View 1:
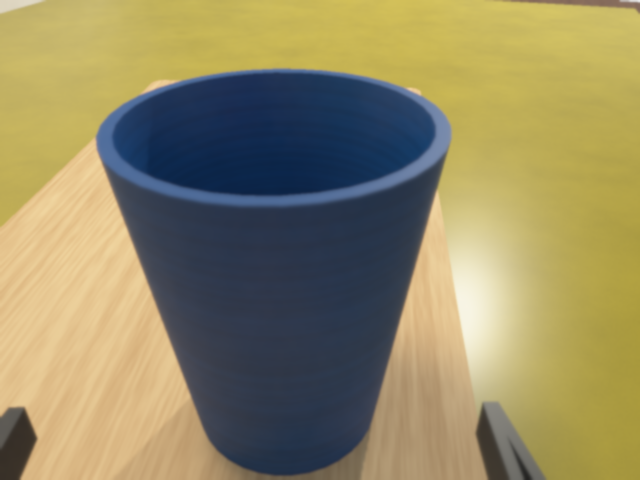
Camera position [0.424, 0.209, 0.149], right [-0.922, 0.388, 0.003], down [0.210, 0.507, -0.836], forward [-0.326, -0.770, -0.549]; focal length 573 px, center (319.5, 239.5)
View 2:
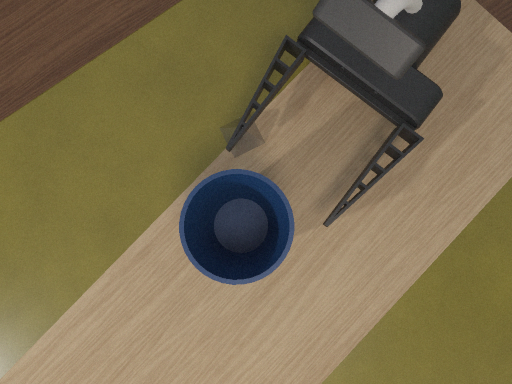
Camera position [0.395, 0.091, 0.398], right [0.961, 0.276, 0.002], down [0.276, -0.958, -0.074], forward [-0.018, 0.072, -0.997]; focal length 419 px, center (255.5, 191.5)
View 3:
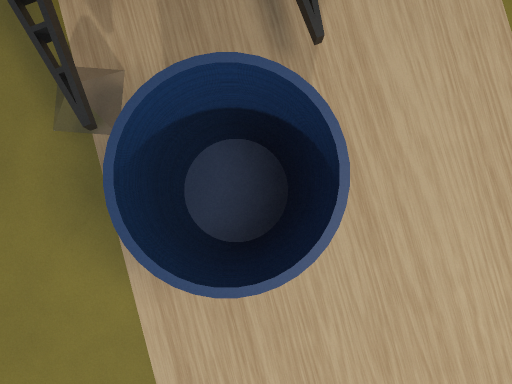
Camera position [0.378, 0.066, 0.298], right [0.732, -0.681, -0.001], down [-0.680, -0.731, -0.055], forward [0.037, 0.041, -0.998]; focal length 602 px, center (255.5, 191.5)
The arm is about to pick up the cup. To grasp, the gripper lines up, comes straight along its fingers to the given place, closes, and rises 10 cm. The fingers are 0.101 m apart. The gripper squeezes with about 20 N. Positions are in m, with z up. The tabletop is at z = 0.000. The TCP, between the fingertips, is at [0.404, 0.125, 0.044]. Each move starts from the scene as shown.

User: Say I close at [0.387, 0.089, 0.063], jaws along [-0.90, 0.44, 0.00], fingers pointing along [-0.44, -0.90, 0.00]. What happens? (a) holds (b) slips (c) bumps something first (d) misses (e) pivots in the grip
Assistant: a

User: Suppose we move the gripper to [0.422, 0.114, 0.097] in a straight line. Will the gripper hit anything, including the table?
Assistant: No

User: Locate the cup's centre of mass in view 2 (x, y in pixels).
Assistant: [239, 225]

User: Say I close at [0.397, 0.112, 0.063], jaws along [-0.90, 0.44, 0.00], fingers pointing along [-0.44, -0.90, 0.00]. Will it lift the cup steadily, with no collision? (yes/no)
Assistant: no

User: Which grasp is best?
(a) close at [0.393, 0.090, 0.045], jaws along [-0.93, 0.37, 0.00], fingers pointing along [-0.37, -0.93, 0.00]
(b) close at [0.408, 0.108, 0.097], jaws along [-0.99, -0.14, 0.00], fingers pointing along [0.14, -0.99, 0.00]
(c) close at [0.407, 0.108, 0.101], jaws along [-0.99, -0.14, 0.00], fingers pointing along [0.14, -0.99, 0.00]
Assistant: (a)

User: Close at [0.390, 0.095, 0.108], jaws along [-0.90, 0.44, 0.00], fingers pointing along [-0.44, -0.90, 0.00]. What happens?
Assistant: The fingers miss it, and close on air.

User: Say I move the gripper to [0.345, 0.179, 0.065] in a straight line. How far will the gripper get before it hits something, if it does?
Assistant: All the way

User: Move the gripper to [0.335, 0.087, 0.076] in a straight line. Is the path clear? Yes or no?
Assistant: No

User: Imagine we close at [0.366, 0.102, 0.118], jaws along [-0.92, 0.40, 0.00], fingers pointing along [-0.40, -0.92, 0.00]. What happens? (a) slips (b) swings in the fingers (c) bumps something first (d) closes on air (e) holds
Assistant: d
